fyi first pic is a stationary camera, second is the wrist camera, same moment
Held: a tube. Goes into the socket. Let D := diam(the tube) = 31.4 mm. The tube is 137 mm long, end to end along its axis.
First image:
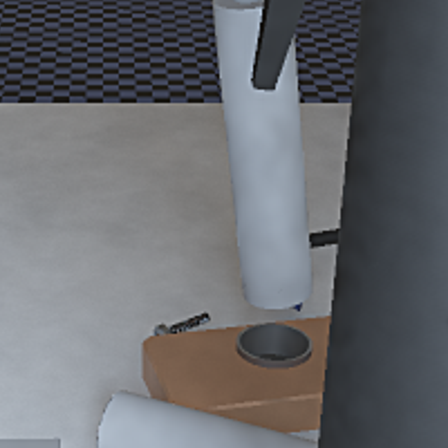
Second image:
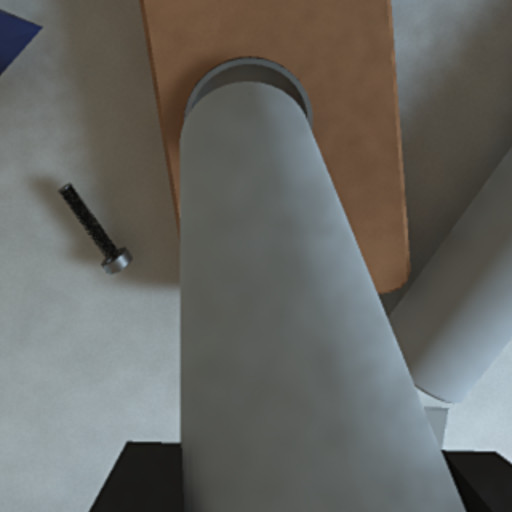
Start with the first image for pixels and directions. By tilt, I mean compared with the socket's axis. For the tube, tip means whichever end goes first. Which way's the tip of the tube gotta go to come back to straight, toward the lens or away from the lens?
Toward
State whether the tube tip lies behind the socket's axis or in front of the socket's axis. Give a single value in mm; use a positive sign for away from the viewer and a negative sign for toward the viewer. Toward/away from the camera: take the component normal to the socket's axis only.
+2.3
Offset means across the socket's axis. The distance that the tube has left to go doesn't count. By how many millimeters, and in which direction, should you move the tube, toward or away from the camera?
2.3 mm toward the camera
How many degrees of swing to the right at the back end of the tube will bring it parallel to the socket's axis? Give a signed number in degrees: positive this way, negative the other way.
+8
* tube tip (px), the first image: [277, 290]
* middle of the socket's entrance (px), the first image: [274, 342]
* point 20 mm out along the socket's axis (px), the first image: [277, 304]
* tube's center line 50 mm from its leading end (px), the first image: [268, 191]
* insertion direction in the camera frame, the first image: [0.00, 0.86, 0.51]
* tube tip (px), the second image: [245, 144]
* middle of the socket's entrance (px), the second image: [248, 123]
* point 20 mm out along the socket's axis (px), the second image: [253, 140]
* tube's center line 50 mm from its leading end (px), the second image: [265, 247]
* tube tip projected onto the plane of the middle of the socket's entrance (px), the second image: [239, 122]
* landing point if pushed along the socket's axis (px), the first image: [274, 339]
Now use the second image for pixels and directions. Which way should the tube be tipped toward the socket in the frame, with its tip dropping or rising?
dropping
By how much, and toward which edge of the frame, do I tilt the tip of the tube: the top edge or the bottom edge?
8° toward the bottom edge
